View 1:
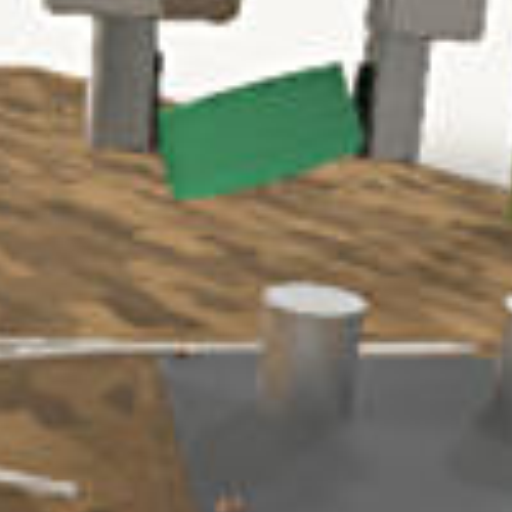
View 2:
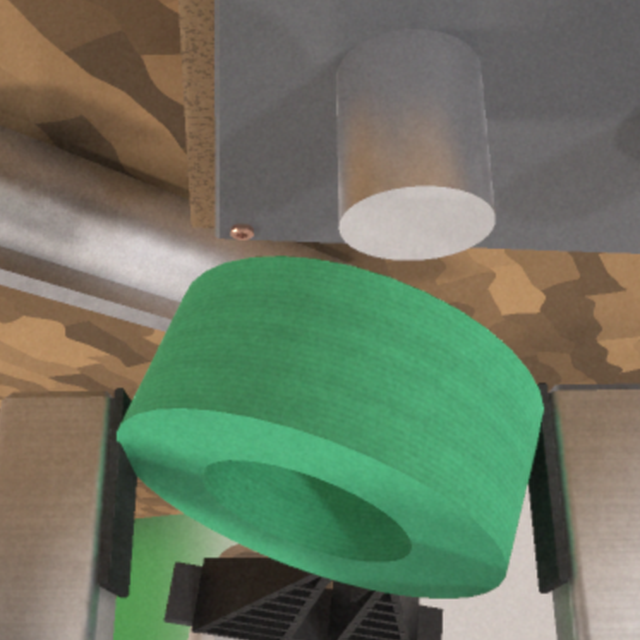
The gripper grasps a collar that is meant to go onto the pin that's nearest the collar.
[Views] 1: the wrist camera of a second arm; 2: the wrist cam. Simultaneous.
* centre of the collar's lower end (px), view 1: [268, 169]
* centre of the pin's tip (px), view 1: [315, 298]
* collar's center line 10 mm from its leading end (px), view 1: [256, 127]
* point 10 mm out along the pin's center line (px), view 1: [319, 256]
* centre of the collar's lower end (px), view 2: [356, 371]
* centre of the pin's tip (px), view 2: [416, 226]
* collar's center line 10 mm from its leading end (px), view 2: [330, 442]
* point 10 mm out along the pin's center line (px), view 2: [420, 288]
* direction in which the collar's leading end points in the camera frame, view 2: [0.32, -0.80, 0.50]
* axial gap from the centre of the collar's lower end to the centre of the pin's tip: 27 mm
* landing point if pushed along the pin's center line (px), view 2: [350, 181]
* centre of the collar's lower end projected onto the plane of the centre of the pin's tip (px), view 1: [257, 282]

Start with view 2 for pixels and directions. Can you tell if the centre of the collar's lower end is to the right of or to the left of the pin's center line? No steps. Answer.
left

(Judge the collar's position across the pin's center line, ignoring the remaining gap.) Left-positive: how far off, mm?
9 mm

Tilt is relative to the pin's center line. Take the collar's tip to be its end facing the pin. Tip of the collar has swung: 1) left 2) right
2

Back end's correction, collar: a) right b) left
a

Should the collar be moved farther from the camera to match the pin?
Yes

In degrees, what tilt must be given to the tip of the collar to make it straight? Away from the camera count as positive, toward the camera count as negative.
-10°

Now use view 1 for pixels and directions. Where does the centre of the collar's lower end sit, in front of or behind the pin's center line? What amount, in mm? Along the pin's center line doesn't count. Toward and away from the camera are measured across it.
behind, 9 mm

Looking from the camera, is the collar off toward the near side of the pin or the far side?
Far side
